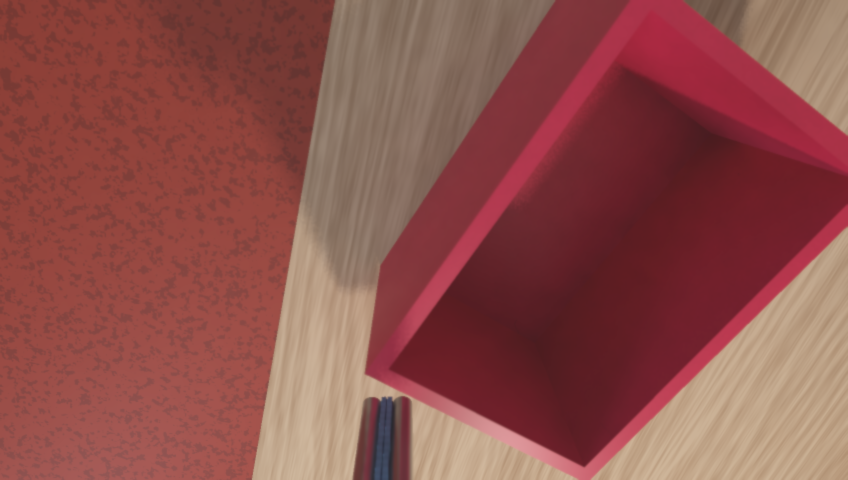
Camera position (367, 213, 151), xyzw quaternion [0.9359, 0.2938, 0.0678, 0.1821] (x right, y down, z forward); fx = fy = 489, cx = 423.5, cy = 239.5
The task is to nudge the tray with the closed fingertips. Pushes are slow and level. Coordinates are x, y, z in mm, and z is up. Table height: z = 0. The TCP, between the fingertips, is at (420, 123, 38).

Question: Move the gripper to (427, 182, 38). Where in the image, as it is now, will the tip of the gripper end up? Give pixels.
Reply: (535, 289)

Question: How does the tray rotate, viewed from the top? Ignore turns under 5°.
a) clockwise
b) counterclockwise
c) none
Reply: c

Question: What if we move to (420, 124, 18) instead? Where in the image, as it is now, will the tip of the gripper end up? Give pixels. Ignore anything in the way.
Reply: (393, 378)

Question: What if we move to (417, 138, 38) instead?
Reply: (408, 385)

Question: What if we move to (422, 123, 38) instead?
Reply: (392, 426)
